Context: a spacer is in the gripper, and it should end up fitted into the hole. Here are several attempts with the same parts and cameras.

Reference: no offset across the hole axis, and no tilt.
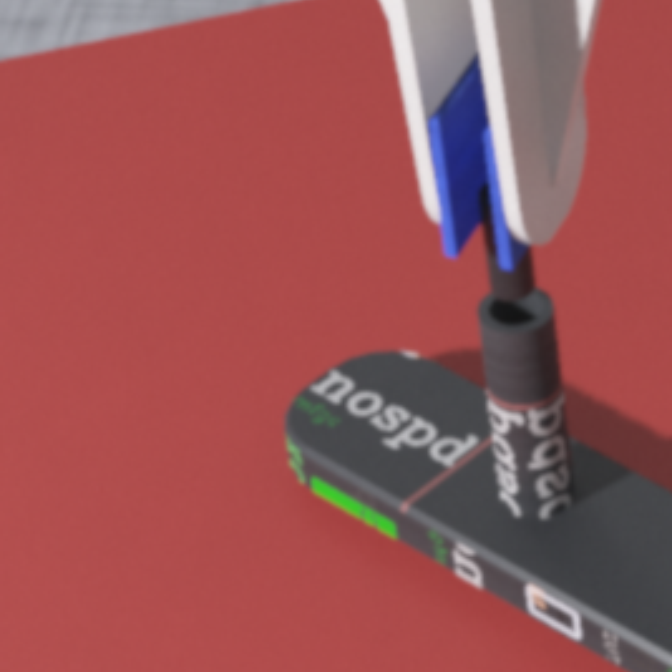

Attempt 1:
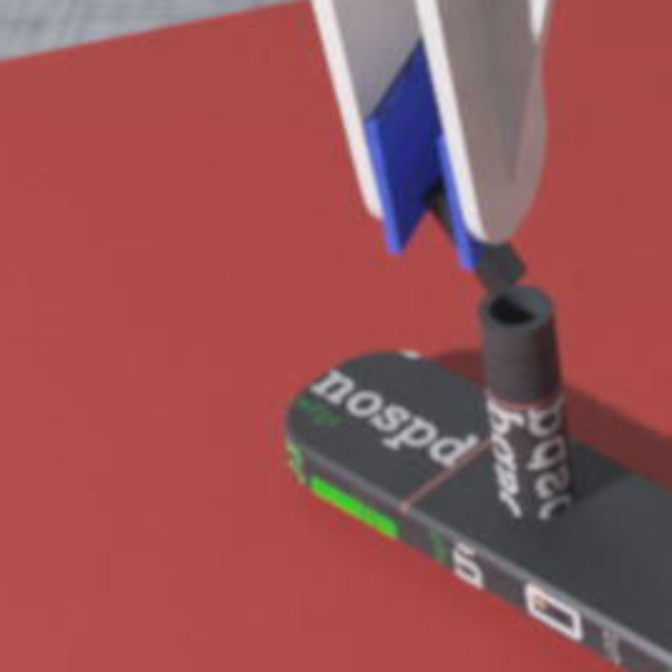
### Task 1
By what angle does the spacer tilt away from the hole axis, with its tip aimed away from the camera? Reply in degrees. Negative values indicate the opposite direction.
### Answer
-19
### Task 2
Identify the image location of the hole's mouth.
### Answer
(515, 308)
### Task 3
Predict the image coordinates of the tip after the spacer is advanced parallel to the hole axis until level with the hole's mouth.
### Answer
(515, 342)
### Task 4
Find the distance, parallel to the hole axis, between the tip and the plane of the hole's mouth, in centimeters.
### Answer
1.1 cm

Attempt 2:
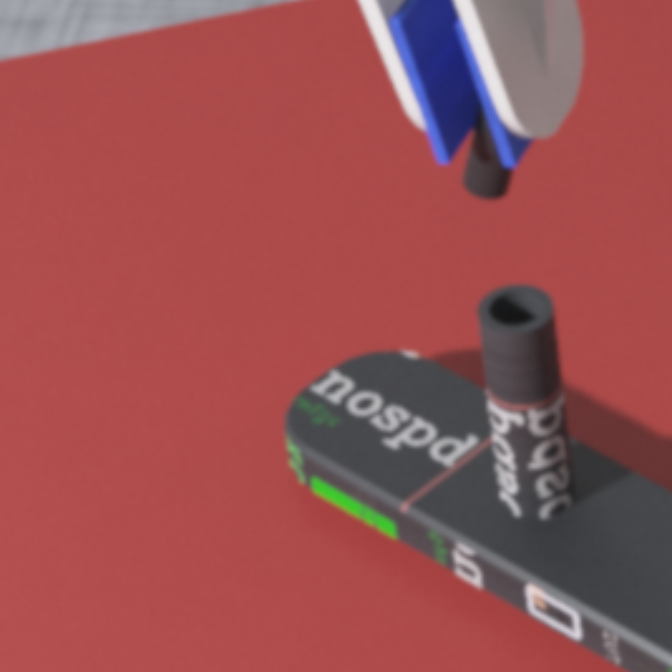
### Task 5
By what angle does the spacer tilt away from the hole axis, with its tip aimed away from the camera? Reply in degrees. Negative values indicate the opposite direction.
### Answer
5
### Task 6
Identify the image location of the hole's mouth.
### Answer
(515, 308)
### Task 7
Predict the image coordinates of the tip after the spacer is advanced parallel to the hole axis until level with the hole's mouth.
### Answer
(503, 326)
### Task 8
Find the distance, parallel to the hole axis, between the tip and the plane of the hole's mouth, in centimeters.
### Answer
2.6 cm

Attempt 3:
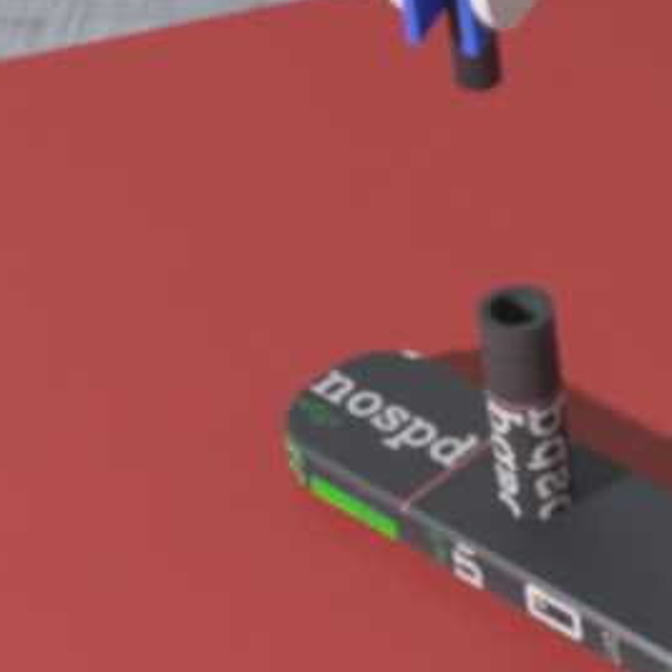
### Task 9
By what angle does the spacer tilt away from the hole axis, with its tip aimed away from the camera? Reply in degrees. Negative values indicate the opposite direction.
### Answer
0
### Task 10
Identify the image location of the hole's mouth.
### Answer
(515, 308)
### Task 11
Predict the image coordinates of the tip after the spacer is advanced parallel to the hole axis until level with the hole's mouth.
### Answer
(505, 291)
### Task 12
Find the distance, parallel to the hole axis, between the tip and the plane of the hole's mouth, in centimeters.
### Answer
3.8 cm

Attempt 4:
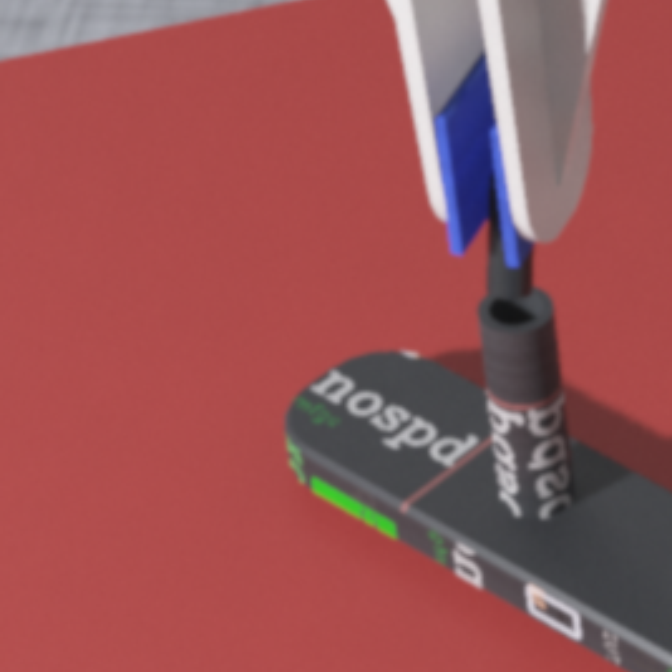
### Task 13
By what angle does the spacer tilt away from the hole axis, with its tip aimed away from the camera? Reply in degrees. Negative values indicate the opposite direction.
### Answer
-18
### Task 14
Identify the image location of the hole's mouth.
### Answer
(515, 308)
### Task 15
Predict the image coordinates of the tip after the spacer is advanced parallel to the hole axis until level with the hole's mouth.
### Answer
(511, 314)
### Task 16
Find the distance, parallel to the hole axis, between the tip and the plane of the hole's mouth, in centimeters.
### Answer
0.4 cm

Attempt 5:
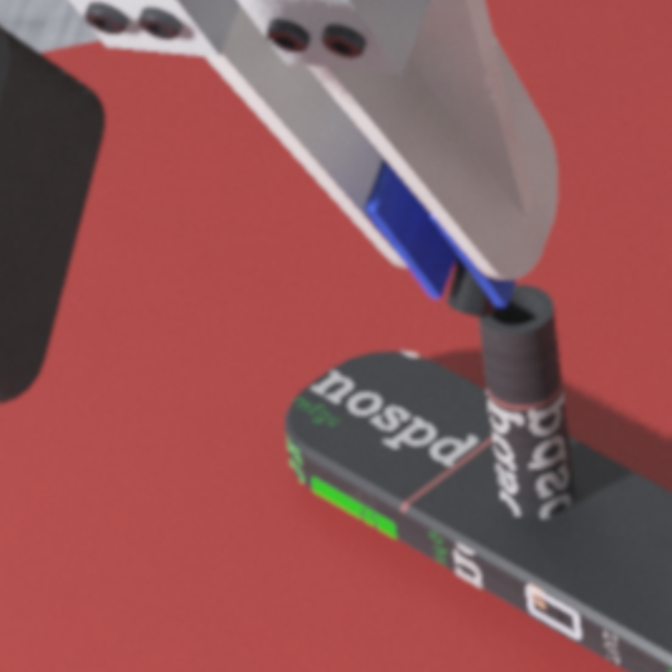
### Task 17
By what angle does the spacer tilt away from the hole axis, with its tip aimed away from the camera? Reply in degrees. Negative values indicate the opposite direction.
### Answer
-18
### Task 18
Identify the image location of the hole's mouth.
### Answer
(515, 308)
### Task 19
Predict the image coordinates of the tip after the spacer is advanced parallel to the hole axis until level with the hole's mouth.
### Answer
(476, 362)
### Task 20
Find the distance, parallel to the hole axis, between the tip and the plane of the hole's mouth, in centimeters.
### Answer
1.0 cm

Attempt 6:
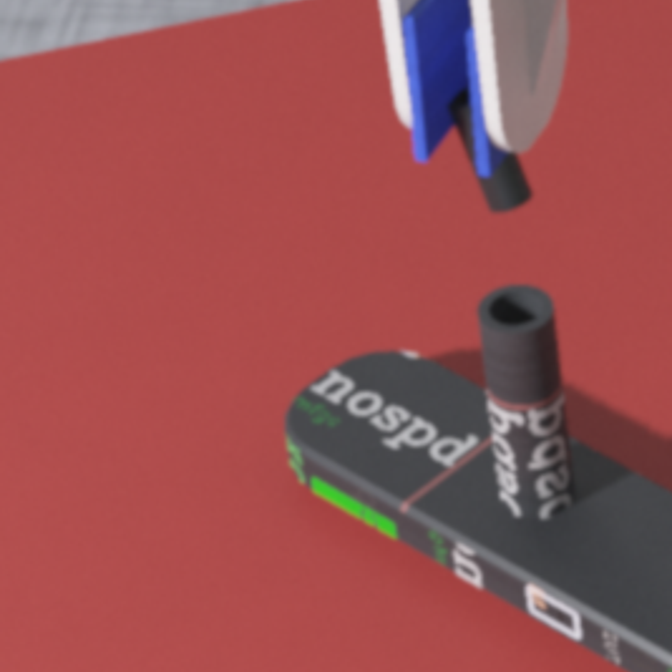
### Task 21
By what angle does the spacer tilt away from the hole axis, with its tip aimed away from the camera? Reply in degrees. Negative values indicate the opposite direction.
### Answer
-14
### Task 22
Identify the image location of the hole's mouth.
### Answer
(515, 308)
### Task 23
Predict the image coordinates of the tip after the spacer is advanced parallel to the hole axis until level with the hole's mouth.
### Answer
(521, 293)
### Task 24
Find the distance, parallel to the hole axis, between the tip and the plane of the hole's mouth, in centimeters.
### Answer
1.7 cm

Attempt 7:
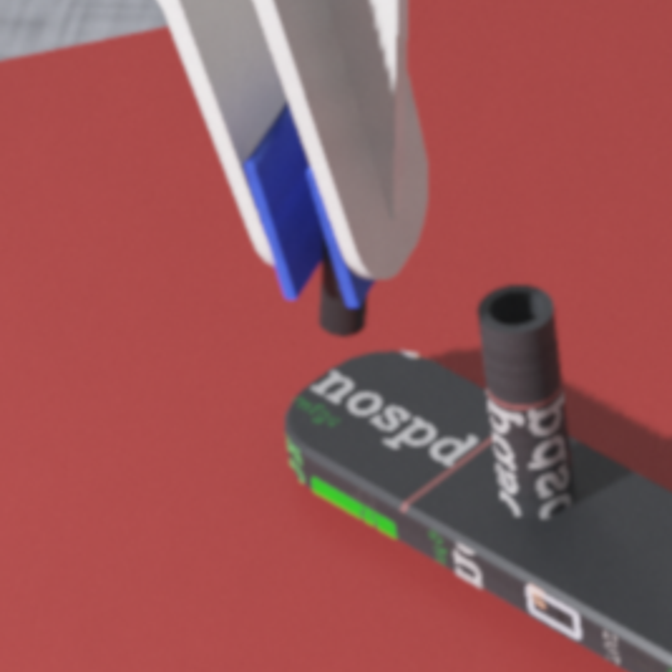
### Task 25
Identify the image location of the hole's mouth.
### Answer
(515, 308)
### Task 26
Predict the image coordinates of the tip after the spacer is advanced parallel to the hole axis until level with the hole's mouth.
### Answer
(349, 366)
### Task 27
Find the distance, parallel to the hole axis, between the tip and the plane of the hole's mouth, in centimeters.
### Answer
0.8 cm
